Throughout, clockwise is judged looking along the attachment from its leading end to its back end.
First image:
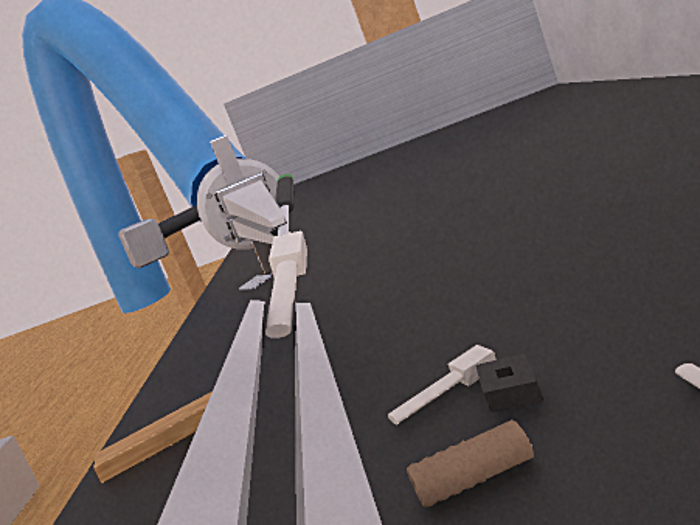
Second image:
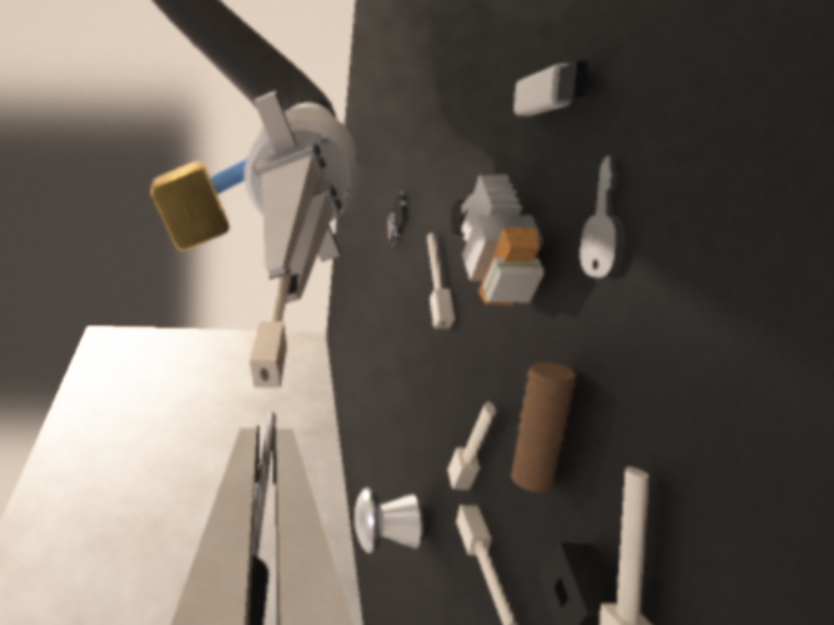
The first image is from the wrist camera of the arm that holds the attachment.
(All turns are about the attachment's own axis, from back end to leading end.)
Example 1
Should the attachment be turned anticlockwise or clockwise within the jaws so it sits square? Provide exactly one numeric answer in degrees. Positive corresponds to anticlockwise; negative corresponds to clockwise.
16.6

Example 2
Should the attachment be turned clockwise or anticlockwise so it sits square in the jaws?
anticlockwise

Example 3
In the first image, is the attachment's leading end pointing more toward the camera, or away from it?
away
